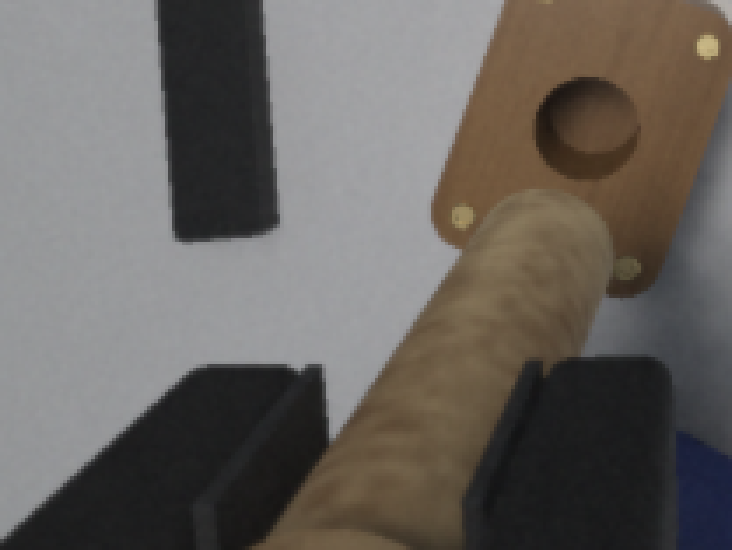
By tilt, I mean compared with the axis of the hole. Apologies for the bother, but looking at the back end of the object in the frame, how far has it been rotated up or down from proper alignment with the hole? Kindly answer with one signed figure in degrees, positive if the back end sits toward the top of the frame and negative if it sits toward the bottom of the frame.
-8°
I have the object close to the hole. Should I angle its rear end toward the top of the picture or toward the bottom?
Top
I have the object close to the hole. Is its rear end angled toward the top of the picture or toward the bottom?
Bottom
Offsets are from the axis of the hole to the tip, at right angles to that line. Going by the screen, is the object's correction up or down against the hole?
The correction is up on the screen.
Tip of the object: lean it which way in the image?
Left
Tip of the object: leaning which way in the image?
Right
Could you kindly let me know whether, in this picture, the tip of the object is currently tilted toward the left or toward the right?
The tip is tilted toward the right.
